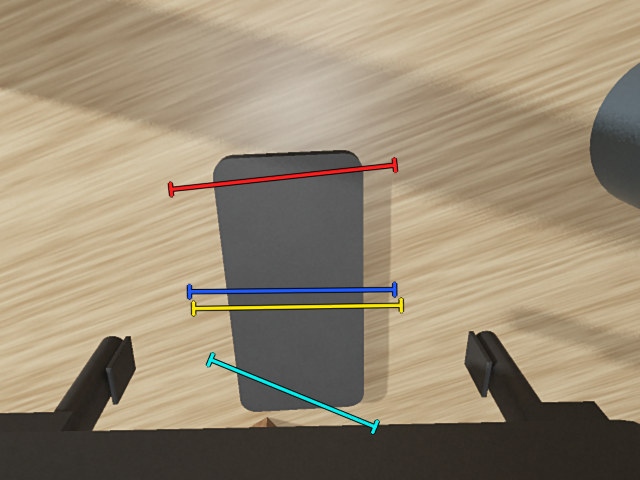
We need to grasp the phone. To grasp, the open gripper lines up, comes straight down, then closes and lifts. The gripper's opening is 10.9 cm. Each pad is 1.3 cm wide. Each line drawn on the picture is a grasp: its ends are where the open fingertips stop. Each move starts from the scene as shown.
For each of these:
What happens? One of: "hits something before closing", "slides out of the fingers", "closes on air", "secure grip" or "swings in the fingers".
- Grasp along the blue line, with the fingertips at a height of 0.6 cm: secure grip
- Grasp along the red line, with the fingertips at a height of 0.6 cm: secure grip
